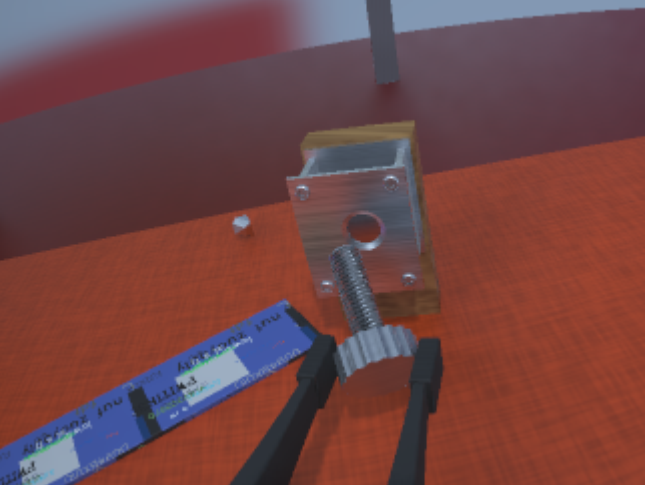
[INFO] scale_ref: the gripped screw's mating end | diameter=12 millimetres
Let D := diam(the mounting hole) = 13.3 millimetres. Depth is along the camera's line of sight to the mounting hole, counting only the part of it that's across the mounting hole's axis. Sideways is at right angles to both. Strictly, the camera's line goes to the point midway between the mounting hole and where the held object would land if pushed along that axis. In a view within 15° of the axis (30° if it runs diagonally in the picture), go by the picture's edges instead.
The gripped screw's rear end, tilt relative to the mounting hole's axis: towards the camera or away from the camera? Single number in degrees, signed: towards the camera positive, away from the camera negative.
-15
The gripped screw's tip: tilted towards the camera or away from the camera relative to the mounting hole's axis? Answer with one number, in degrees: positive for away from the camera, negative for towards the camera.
-15
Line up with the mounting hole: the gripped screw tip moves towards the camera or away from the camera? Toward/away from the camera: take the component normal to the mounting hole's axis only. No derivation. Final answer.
towards
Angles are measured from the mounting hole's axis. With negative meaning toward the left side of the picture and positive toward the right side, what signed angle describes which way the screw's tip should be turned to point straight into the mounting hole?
+25°
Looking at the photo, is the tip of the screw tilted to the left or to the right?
To the left.
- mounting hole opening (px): (363, 230)
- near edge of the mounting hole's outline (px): (367, 216)
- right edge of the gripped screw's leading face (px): (358, 253)
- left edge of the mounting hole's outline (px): (346, 226)
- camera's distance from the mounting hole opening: 21.8 cm
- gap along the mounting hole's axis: 11.2 mm
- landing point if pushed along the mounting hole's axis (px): (348, 239)
